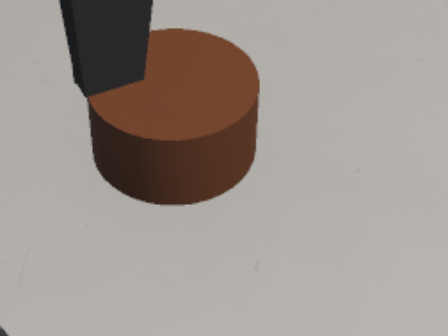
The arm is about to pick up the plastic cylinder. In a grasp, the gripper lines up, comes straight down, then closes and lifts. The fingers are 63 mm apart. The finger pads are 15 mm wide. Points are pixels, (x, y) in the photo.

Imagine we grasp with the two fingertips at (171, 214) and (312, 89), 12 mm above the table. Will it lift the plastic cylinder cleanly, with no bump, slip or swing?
No
